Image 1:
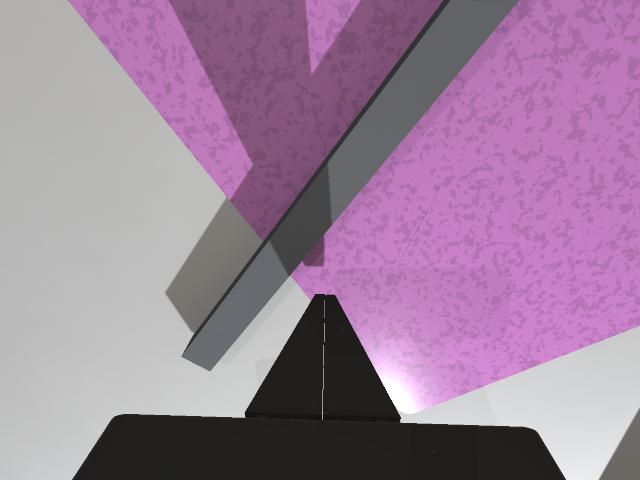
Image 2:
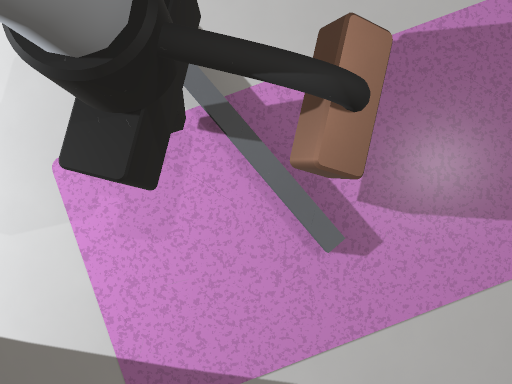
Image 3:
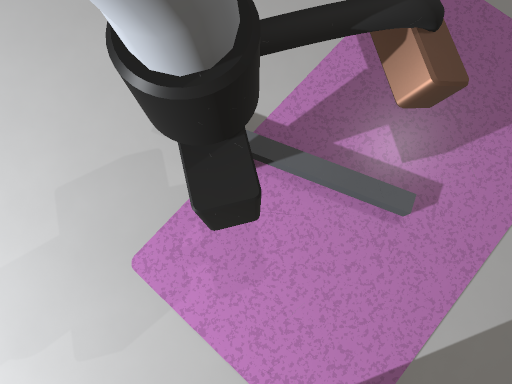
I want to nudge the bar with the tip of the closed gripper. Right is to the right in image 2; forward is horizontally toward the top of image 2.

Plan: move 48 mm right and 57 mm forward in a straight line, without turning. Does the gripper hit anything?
Yes
